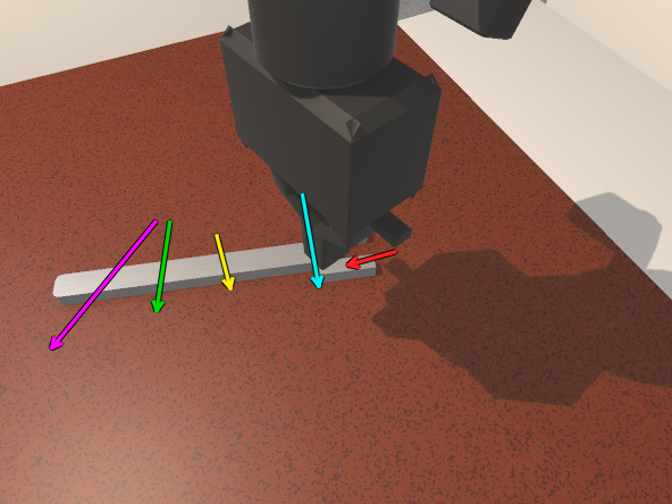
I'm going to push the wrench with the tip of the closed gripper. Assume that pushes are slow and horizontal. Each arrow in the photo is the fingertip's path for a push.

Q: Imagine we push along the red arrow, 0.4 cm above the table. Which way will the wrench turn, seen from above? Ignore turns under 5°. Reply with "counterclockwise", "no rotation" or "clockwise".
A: no rotation
